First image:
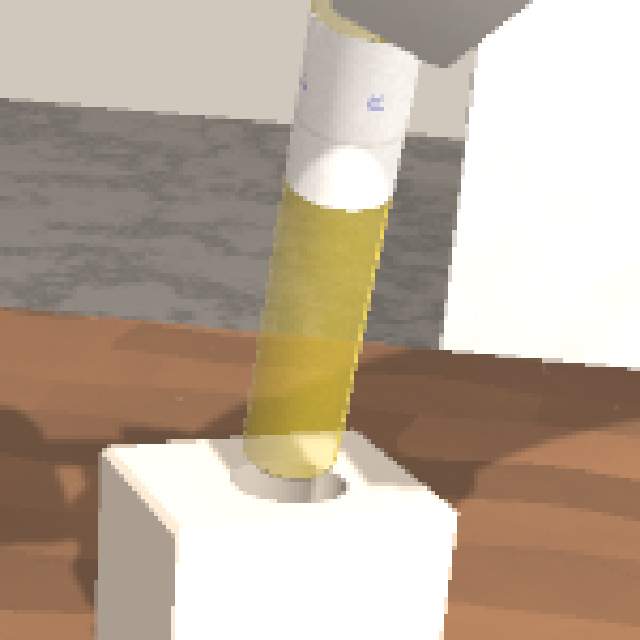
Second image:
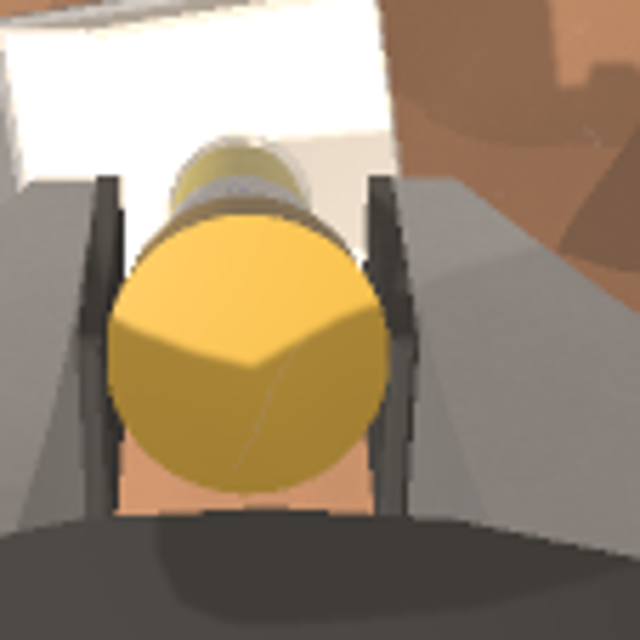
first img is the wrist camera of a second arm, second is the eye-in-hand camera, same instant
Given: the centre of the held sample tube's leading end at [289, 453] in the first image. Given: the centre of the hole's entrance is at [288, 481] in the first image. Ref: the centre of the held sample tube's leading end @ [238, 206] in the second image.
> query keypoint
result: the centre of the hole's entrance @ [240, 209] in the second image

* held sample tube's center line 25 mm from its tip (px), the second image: [240, 230]
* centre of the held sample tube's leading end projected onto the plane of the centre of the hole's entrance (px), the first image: [286, 486]
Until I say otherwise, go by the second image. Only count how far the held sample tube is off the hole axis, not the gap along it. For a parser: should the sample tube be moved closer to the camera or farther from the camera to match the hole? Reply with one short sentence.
It should be moved farther from the camera.
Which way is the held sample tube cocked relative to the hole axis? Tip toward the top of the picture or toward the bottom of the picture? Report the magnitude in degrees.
up, 5 degrees
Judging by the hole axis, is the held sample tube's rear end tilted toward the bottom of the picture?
yes
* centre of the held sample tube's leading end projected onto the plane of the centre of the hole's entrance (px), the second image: [224, 202]
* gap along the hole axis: 5.8 mm
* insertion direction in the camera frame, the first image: [-0.06, 0.89, 0.46]
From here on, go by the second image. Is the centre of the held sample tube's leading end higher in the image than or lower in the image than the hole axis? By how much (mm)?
higher, 0.2 mm
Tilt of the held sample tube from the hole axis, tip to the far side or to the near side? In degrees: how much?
far side, 17 degrees
